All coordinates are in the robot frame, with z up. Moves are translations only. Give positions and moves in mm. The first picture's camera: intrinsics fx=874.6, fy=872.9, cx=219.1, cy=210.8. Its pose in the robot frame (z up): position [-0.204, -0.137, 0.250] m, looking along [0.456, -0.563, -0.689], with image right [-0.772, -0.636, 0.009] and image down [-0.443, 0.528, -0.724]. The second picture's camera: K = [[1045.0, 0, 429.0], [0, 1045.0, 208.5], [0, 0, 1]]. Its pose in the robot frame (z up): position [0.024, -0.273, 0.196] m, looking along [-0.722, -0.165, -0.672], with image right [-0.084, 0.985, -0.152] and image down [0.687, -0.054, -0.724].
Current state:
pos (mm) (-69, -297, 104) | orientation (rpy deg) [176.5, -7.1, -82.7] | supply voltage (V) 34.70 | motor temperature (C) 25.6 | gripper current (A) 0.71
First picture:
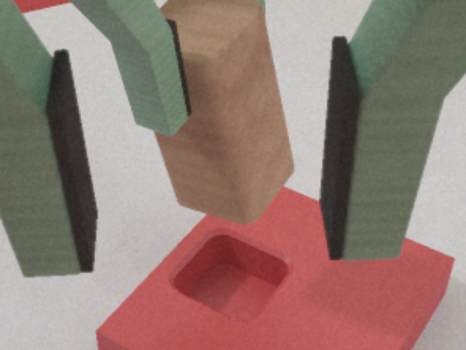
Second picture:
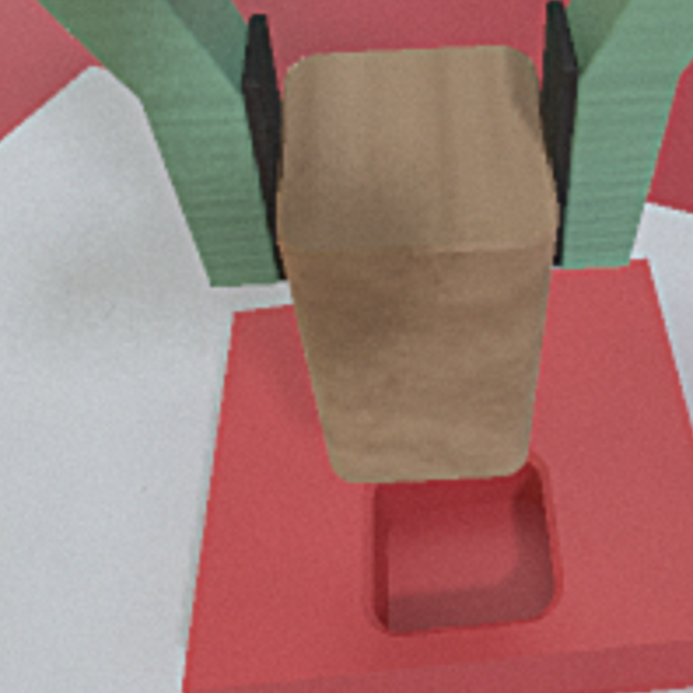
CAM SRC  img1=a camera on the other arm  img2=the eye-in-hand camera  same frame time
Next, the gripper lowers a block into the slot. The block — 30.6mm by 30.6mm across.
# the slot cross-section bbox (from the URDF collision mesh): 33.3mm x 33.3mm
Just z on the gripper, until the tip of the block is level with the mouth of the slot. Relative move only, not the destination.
(0, 0, -43)

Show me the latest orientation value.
[176.5, -7.1, -82.7]
